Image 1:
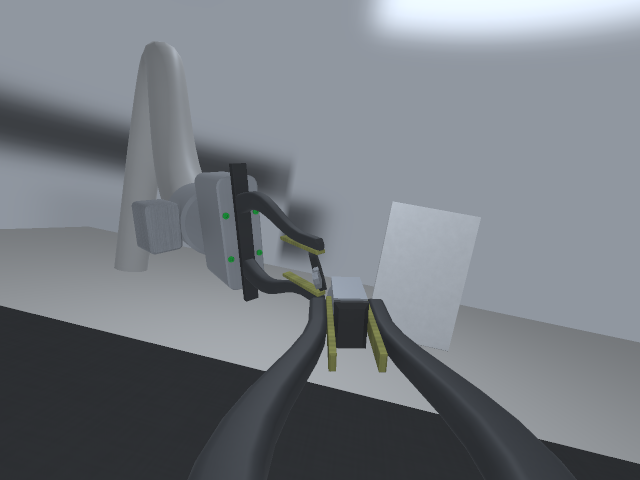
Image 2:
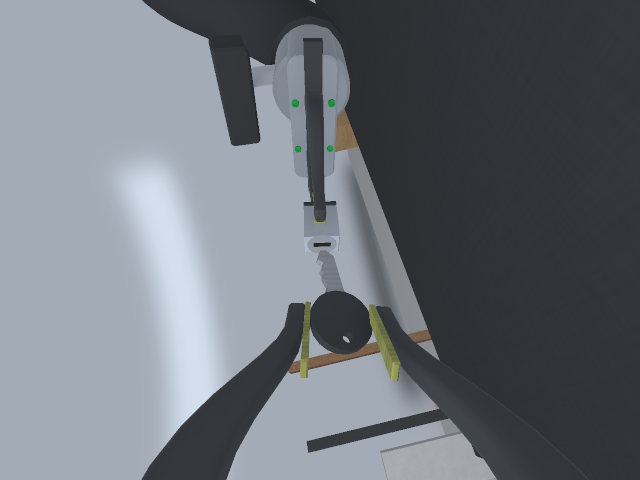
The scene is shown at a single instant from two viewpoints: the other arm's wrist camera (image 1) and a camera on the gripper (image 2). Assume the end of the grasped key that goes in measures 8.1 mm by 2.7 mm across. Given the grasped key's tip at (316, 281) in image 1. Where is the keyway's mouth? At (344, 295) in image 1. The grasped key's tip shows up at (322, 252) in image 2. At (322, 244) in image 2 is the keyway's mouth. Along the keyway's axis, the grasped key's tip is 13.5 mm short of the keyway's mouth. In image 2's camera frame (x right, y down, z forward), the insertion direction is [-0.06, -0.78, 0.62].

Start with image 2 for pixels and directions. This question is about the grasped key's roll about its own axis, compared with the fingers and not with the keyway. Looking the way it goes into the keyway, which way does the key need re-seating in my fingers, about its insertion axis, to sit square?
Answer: Counterclockwise
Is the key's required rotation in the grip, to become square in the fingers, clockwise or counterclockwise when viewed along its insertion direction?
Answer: Counterclockwise
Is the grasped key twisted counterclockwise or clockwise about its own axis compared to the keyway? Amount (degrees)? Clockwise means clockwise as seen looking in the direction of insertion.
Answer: 18° clockwise
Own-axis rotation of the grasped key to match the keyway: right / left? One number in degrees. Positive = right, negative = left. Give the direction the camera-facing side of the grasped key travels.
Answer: -18
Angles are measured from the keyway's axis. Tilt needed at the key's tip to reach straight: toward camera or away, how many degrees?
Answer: Away, 2°
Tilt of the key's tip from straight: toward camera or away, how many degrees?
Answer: Toward, 2°
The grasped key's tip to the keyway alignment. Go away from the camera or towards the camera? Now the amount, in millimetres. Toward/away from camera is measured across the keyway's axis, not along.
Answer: 11.6 mm away
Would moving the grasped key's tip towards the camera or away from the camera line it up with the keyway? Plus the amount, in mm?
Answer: 11.6 mm away
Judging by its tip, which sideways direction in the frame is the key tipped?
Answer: Left
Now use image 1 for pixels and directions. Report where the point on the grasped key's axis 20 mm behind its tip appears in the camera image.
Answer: (317, 273)
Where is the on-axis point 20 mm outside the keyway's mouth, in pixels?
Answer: (341, 278)
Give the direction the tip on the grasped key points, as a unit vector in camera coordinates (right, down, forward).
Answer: [0.01, 0.09, -1.00]
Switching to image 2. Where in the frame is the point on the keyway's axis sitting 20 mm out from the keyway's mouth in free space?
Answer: (324, 279)
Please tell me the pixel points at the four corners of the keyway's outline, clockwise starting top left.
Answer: (313, 243), (330, 242), (330, 246), (313, 246)
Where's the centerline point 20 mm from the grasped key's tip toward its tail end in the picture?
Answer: (333, 293)
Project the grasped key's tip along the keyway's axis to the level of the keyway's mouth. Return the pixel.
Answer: (320, 228)
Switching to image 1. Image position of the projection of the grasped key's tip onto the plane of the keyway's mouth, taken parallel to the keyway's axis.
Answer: (316, 293)
